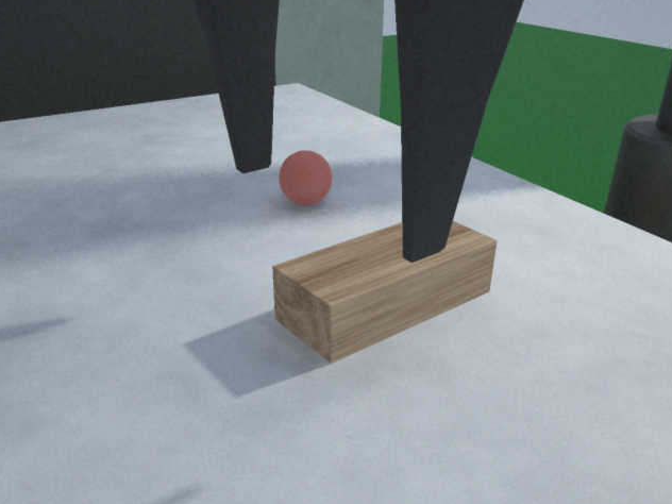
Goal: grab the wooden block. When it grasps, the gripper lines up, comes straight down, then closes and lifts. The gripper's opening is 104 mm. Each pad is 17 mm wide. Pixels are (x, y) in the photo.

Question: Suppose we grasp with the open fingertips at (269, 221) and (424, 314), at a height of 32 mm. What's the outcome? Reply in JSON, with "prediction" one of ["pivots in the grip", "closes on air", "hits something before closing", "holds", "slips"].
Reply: {"prediction": "closes on air"}
